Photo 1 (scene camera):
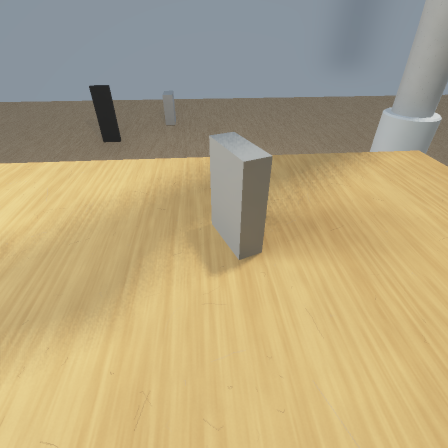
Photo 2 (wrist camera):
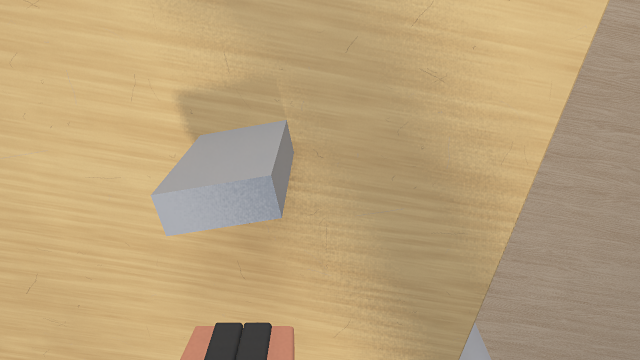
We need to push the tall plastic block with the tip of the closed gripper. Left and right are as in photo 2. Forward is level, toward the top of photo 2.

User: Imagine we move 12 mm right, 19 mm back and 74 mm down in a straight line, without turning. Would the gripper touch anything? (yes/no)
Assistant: no
